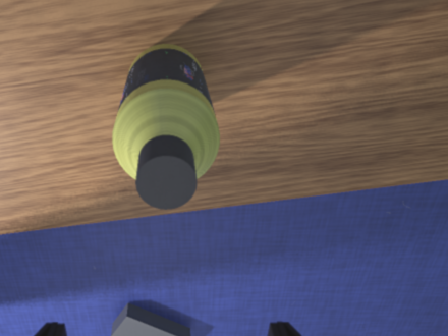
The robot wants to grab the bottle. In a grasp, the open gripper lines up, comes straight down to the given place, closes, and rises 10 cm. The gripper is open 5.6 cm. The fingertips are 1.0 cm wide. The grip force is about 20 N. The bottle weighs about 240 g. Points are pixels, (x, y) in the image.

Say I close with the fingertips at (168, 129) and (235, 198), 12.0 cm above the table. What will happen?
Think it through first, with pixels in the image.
Way in: a finger hits the bottle at (167, 155).
Answer: A finger hits the bottle on the way in.
